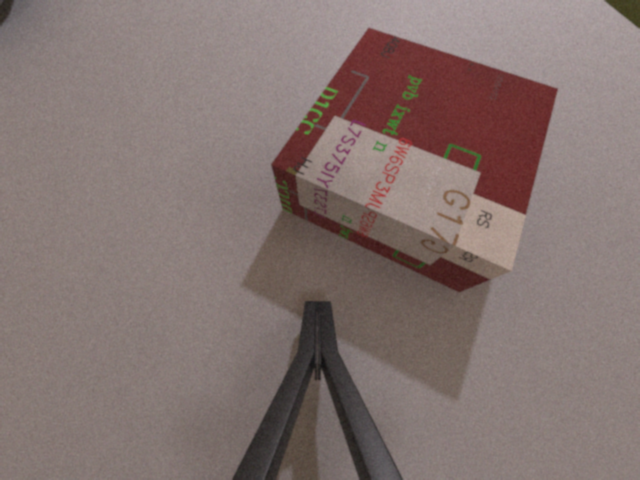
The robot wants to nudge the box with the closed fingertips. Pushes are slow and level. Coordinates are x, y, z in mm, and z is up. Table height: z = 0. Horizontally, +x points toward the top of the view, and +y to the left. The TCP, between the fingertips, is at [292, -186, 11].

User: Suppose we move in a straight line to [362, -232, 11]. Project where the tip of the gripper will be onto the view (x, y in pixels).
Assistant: [390, 194]

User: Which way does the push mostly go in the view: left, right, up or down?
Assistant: up

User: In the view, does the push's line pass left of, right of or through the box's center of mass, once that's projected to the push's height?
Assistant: Through it

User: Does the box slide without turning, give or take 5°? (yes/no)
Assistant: yes
